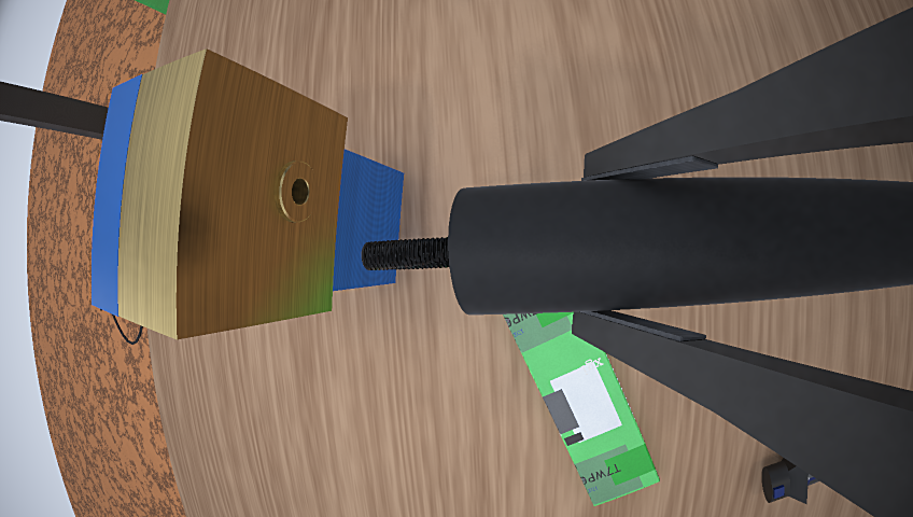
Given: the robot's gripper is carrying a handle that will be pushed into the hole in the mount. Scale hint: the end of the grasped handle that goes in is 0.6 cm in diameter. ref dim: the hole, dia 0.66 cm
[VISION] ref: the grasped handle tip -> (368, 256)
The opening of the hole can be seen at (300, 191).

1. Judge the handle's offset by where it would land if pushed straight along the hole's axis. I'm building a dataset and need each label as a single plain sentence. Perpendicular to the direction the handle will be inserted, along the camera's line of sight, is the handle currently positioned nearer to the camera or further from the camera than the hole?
It is positioned nearer to the camera.
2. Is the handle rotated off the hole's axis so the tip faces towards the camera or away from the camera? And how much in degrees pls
0 degrees
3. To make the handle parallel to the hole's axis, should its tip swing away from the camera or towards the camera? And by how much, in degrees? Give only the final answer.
0 degrees
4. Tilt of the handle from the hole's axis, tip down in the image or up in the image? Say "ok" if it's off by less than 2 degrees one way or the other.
down
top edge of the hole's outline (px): (301, 178)
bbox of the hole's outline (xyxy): [292, 178, 308, 204]
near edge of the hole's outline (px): (292, 190)
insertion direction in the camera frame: [-0.95, -0.08, 0.31]
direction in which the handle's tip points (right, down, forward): [-0.95, 0.04, 0.32]
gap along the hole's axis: 25.7 mm
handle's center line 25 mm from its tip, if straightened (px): (487, 267)
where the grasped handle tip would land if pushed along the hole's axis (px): (275, 247)
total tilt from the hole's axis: 7 degrees
